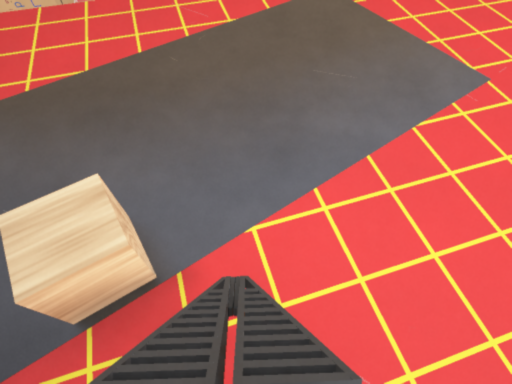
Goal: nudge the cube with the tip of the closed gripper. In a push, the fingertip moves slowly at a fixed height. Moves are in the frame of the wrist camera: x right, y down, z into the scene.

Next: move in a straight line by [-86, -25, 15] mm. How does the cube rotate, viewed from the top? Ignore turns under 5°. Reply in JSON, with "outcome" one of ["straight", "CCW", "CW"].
{"outcome": "CCW"}

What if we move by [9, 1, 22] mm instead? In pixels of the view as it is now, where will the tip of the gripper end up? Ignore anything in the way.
[252, 270]

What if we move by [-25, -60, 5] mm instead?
[188, 164]
